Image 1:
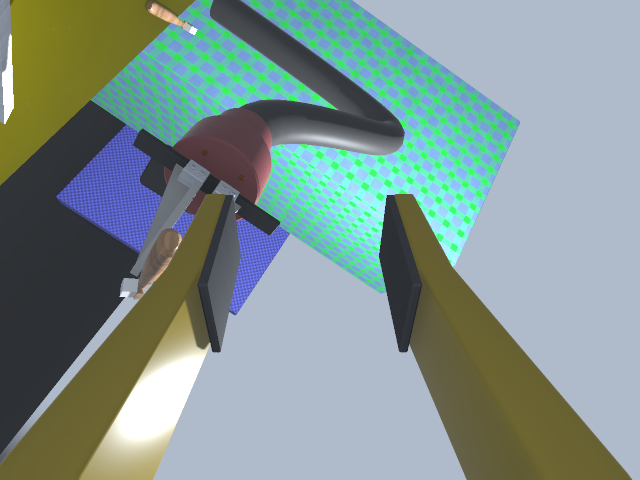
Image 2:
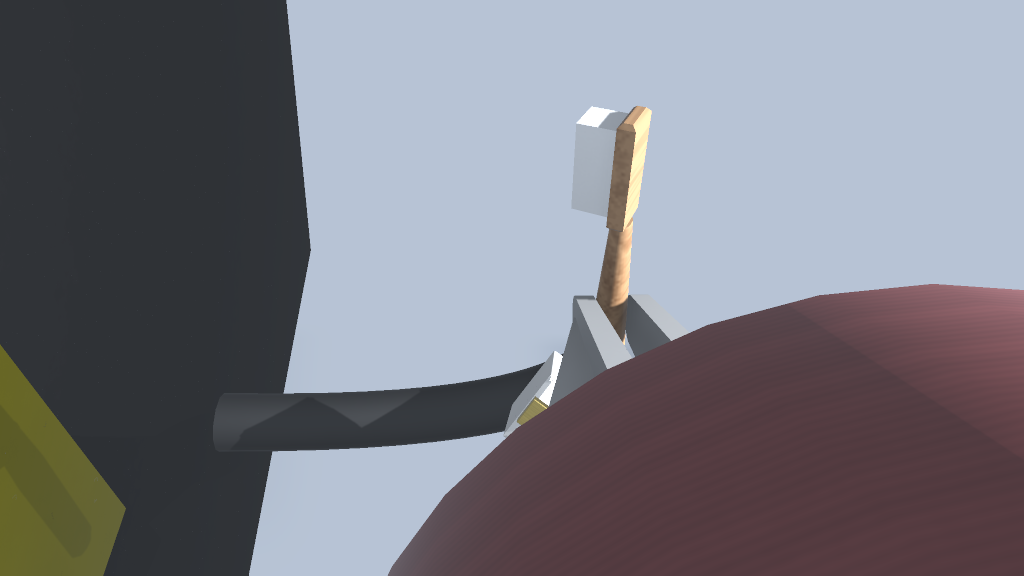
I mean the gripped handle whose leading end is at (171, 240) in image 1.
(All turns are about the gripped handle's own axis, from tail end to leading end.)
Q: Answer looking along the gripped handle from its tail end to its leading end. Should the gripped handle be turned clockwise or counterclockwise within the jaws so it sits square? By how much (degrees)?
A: 27 degrees counterclockwise
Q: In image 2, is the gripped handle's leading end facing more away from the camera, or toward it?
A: away
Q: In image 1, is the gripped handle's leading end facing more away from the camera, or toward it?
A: toward
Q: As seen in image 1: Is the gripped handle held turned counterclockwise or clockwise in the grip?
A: counterclockwise
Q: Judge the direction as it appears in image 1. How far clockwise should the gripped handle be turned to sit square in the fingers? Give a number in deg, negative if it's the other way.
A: 27
